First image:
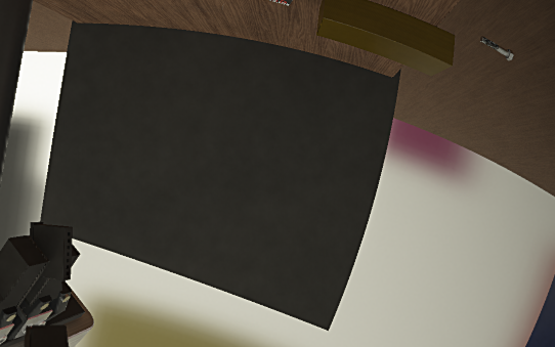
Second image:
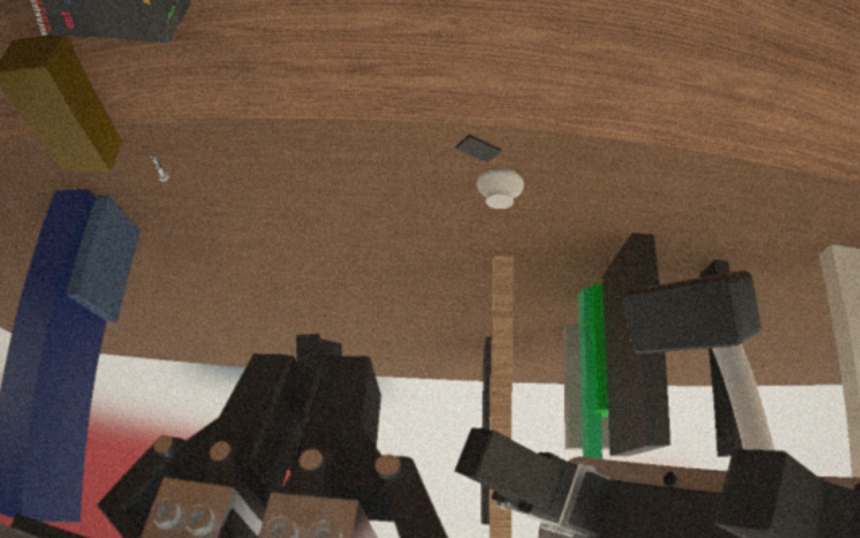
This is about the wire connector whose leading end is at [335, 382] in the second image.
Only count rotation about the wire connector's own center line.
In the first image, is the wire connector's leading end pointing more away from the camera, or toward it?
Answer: toward

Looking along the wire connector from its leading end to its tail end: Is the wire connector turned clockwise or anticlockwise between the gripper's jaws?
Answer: clockwise

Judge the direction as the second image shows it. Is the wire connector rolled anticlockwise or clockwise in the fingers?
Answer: anticlockwise
